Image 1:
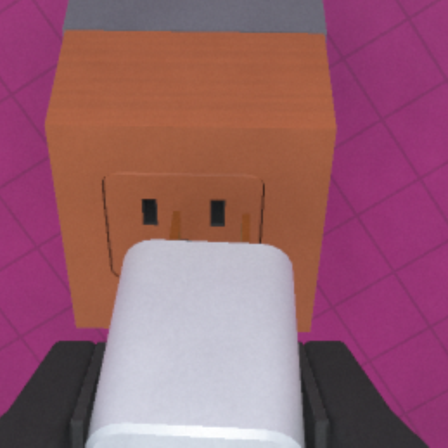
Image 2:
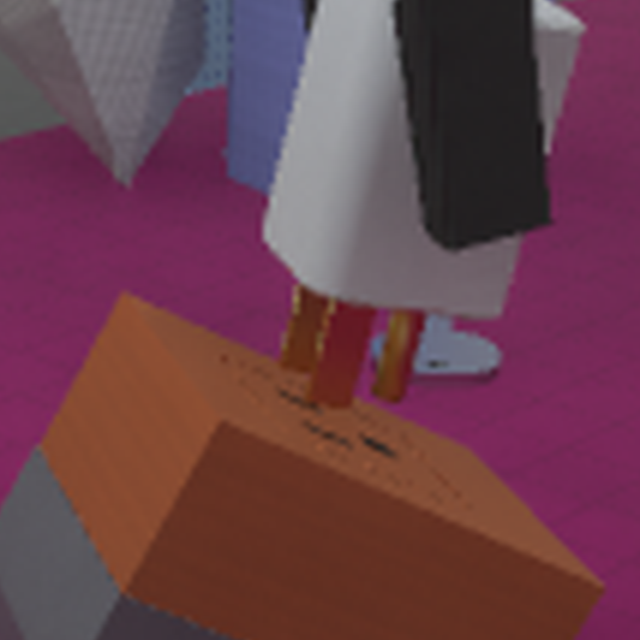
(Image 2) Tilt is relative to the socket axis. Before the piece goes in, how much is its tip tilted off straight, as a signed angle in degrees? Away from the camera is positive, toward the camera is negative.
+9°
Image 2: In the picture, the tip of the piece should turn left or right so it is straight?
left
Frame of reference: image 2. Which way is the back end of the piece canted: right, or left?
It's canted left.
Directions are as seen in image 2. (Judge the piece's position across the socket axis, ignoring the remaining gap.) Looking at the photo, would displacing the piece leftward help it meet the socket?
No
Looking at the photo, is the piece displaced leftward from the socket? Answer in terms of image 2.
Yes
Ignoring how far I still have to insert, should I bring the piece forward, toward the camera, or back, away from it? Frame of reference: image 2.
I should bring it forward.
